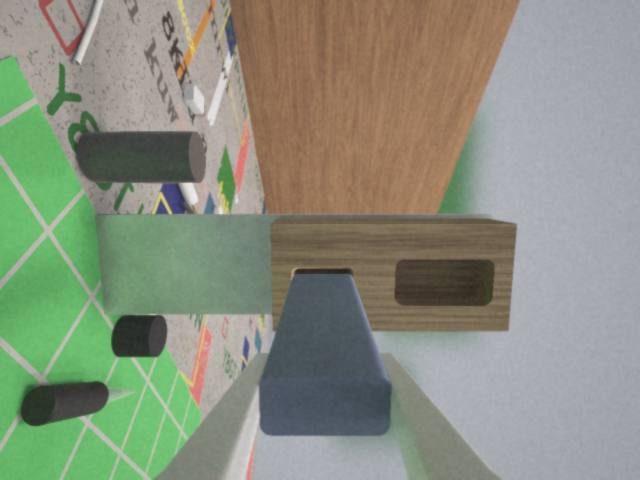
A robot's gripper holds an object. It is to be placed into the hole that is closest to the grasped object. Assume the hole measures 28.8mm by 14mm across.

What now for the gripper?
It's lined up and straight, so guide it straight in.

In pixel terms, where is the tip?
(322, 288)

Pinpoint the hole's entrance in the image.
(322, 282)

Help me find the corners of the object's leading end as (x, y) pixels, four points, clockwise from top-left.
(292, 274), (353, 274), (352, 302), (292, 302)

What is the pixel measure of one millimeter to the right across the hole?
2.0

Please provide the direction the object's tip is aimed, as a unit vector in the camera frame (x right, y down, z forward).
[0.00, -0.15, 0.99]

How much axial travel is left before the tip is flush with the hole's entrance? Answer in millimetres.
9.3 mm

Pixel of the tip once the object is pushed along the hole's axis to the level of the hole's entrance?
(322, 283)
